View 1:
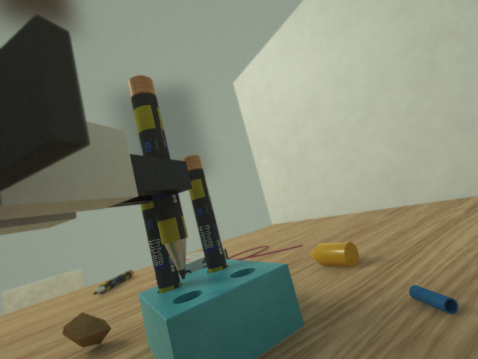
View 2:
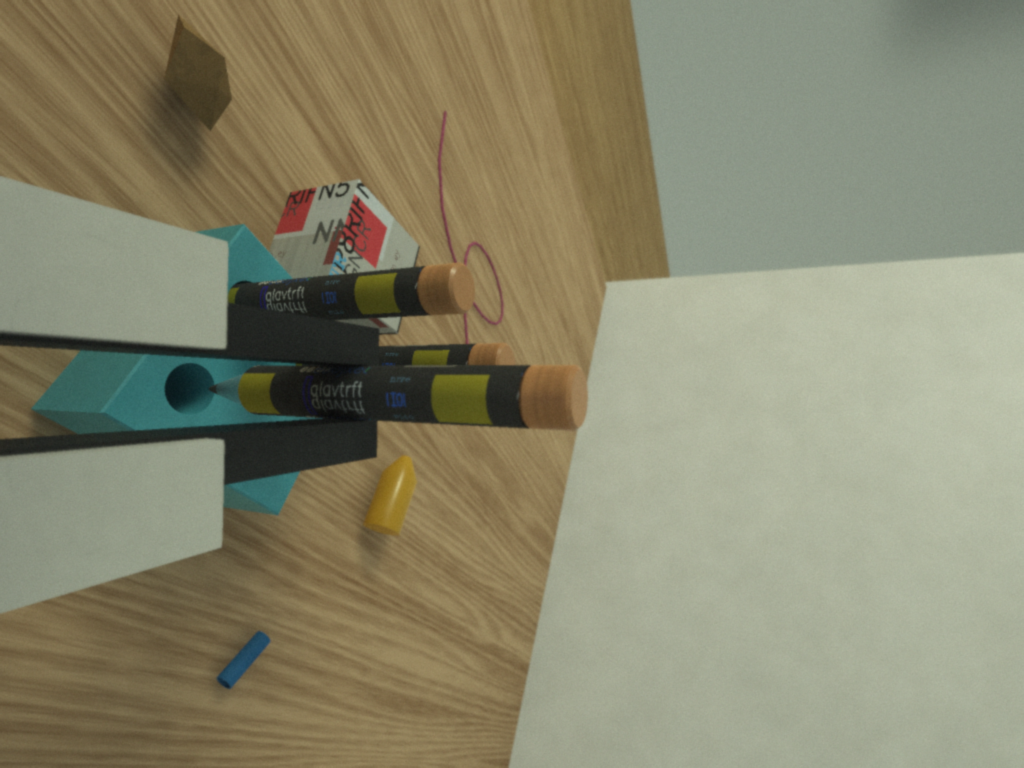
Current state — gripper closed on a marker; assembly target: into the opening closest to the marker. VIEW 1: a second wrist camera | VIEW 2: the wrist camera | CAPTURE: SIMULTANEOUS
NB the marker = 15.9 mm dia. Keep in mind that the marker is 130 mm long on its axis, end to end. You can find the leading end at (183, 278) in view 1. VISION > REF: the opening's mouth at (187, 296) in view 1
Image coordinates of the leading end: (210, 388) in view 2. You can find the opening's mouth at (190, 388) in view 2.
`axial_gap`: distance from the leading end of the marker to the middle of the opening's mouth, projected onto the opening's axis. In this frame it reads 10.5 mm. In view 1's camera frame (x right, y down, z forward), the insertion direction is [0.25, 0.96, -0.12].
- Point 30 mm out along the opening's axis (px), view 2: (251, 390)
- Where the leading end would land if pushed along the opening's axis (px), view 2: (190, 388)
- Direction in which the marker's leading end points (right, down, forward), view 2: [-0.91, -0.01, 0.41]
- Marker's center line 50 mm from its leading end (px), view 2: (323, 391)
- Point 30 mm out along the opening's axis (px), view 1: (176, 246)
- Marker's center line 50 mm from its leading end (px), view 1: (165, 197)
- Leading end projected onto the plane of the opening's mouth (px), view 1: (187, 296)
